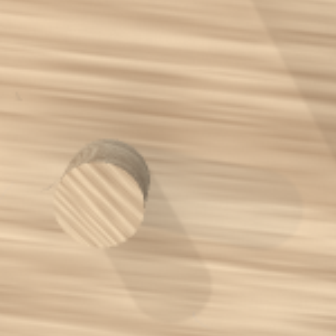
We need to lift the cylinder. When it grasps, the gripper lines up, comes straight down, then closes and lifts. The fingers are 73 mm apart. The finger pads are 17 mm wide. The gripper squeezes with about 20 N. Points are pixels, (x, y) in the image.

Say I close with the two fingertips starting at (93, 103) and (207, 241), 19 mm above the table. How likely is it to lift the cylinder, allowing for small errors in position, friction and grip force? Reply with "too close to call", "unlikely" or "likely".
too close to call
